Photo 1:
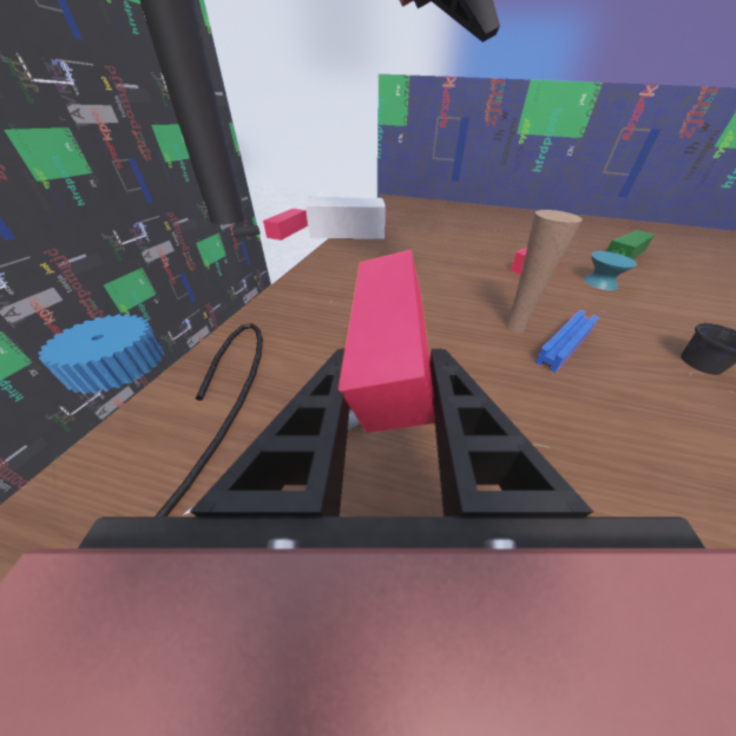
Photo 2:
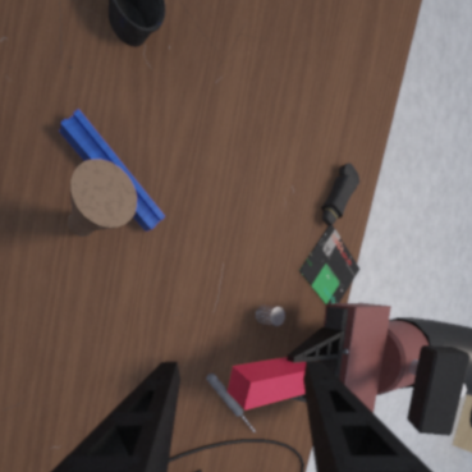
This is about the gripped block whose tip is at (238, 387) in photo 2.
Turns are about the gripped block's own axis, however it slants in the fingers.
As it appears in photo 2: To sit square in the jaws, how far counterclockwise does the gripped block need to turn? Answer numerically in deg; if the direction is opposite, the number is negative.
15
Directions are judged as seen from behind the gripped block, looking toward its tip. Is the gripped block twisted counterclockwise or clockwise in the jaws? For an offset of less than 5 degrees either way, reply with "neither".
counterclockwise
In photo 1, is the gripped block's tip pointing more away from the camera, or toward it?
away
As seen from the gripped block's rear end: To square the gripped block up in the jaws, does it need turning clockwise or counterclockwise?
clockwise
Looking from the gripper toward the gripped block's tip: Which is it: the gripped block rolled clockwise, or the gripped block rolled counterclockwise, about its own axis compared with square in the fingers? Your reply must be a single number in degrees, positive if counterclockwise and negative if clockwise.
15
